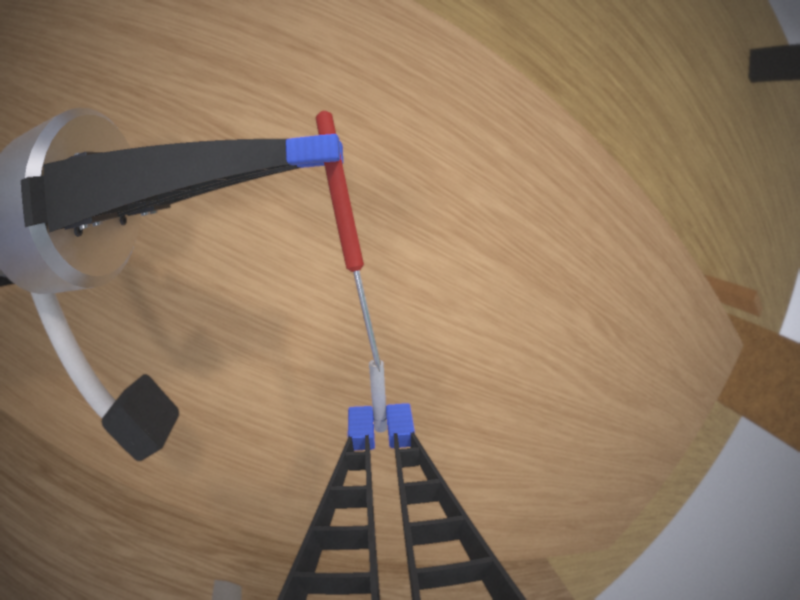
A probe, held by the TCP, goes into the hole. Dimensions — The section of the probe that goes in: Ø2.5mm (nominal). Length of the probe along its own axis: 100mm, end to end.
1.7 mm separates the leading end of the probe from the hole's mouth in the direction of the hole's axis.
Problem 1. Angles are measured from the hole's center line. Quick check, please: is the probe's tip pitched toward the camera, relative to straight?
Yes
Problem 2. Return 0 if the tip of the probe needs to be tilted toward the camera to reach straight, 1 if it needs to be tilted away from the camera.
1
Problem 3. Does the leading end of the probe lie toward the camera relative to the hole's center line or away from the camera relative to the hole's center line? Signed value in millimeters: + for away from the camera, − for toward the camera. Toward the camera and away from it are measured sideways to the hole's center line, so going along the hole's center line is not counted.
-8.8
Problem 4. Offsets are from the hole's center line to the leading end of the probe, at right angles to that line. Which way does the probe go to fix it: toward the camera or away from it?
Away from the camera, 8.8 mm.
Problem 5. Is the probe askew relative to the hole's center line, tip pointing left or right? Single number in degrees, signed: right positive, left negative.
10
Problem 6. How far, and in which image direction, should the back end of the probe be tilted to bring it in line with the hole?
10° to the right
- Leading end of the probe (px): (379, 371)
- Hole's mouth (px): (376, 363)
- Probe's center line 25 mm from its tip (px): (364, 305)
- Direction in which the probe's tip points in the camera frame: [0.22, 0.97, 0.09]
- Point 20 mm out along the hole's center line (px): (373, 316)
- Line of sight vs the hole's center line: 58°
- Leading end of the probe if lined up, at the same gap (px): (375, 359)
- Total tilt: 20°
